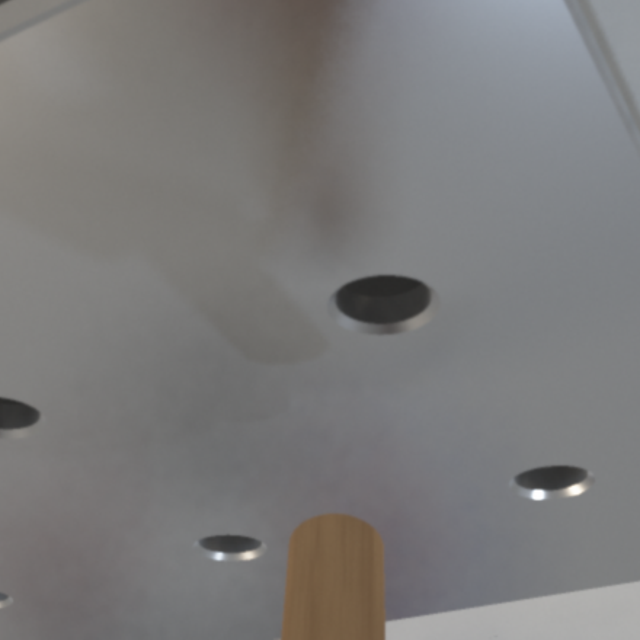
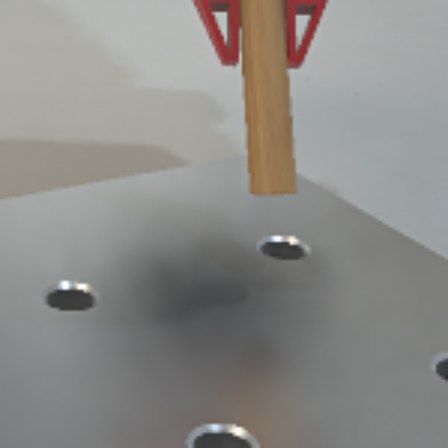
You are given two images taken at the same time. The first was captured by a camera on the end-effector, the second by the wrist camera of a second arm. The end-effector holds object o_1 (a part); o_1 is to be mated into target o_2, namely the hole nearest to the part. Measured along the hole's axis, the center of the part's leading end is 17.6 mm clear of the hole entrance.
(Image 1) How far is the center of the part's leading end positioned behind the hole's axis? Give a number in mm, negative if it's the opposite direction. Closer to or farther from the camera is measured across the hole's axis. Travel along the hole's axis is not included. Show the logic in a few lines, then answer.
Image 1: tip at (336, 543), hole at (383, 306)
Image 2: tip at (273, 194), hole at (283, 247)
Let g be the gap along the axis, d the offset away from image 1's camera, and s the offset to the right in image 1
s ≈ -5.6 mm
In image 1 it looks 22.7 mm out along the axis: 0.85 g + 0.52 d + 0.02 s = 22.7
In image 2 it looks 9.6 mm out along the axis: 0.91 g - 0.4 d + 0.09 s = 9.6
Solving: g = 17.7 mm, d = 15.0 mm
So: 15.0

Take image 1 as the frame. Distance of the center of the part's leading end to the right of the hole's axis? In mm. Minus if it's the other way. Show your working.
Tip at (336, 543), hole at (383, 306)
Gap along the axis ≈ 17.6 mm
Pushed straight in, it lands at (333, 379)
Its miss has a component of 53.4 px to the left
Scale that way ≈ 9.54 px/mm
Offset = 53.4 / 9.54 = 5.6 mm
So: -5.6

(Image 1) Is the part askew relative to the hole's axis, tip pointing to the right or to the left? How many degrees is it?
2° right

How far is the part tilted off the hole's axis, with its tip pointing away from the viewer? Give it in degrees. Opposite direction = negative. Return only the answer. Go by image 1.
21
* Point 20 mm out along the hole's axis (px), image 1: (396, 510)
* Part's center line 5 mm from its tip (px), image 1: (335, 588)
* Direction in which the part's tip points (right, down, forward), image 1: [0.05, -0.44, 0.89]
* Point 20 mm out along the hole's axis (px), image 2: (286, 154)
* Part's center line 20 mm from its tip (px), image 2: (266, 89)
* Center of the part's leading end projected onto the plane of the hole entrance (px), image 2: (270, 281)
